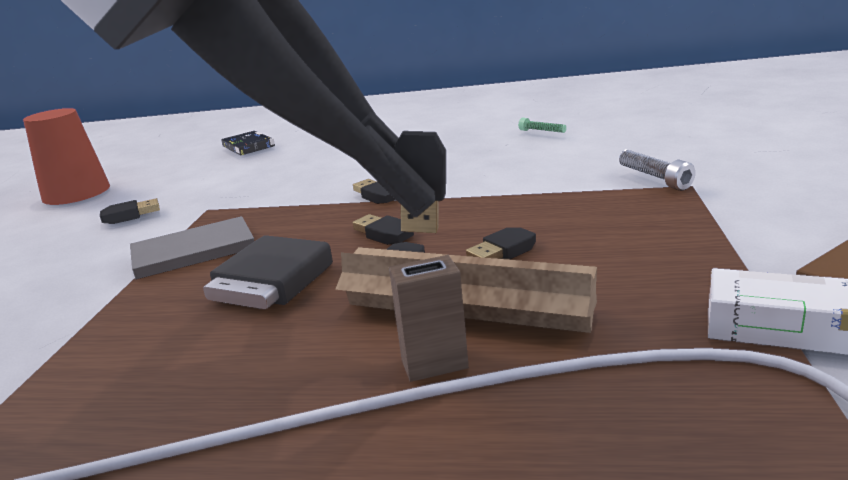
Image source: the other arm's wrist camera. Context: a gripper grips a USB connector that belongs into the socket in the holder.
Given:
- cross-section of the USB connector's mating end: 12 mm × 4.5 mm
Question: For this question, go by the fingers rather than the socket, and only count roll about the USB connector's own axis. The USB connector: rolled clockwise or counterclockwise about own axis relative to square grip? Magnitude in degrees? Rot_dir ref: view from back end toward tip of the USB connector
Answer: clockwise, 10°
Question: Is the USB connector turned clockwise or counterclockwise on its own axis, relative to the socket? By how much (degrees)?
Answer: clockwise, 22°
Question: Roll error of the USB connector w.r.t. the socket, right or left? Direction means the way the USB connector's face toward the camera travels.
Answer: left
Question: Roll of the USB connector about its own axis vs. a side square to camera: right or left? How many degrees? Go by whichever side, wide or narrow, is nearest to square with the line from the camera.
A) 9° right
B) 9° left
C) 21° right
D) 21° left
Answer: B
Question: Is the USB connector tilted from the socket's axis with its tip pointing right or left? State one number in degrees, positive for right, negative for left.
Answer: -5
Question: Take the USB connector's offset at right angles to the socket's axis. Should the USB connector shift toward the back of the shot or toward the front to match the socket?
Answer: Toward the front
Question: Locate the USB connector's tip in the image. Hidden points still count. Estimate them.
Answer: (419, 229)
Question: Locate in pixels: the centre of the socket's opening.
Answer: (423, 268)
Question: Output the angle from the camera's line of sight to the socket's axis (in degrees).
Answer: 63°
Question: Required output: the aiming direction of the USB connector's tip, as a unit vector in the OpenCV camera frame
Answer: [0.01, 0.90, 0.43]
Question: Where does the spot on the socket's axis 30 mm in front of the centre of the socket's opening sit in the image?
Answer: (413, 183)
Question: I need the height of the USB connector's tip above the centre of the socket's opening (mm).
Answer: 10.6 mm
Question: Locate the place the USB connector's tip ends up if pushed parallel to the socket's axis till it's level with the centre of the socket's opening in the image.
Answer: (422, 258)
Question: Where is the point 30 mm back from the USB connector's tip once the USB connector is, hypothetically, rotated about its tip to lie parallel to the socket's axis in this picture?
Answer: (409, 143)
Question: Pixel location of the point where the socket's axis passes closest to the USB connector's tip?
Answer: (420, 239)
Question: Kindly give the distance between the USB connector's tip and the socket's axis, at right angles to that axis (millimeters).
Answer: 7.8 mm
